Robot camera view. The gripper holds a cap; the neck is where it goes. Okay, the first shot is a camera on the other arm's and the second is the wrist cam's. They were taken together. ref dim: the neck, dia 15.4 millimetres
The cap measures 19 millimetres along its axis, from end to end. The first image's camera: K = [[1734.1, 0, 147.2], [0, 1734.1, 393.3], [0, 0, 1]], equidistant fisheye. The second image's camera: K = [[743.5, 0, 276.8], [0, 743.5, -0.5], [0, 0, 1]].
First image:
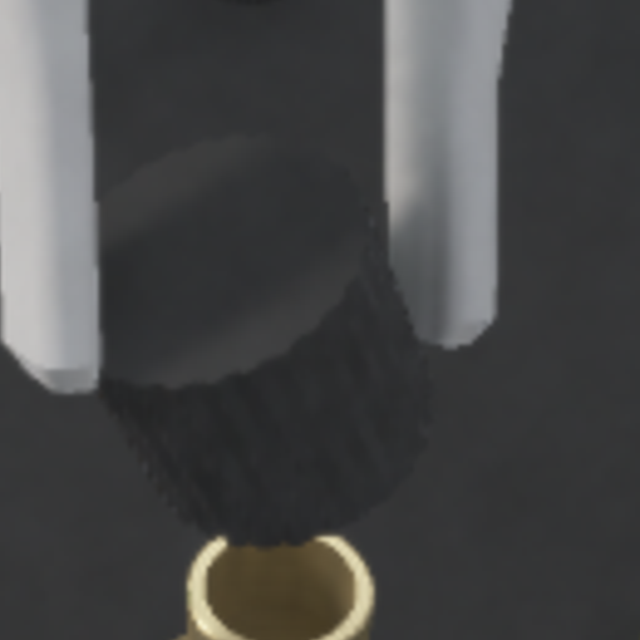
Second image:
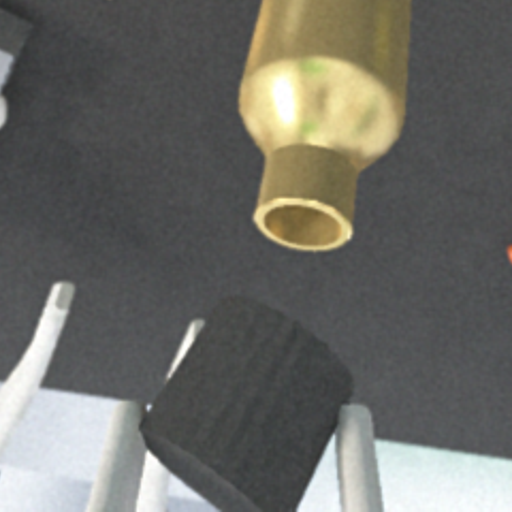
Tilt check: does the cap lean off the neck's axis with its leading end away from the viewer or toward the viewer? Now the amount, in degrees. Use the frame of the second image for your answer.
Toward, 2°
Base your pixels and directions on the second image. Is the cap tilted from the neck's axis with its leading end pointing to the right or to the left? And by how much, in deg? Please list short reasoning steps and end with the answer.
Leading end at (283, 346)
10 mm back along its center line: (246, 414)
If it were straight, that would be at (271, 424)
The difference has a component of 27.1 px to the left
At about 7.64 px/mm, that's 27.1 / 7.64 = 3.5 mm
Its rear end leans asin(3.5 / 10) = 20° that way, so its leading end points to the right
So: Right, 20°
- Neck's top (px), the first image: (280, 587)
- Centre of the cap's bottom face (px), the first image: (290, 422)
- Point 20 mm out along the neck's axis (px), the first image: (291, 410)
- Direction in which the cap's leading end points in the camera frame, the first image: [0.34, 0.59, 0.73]
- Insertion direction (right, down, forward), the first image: [0.01, 0.73, 0.68]
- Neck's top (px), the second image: (302, 226)
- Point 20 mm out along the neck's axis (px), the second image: (282, 356)
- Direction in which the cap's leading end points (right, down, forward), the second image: [0.50, -0.61, 0.61]
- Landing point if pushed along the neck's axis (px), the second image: (302, 226)
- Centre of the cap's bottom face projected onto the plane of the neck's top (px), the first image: (280, 586)
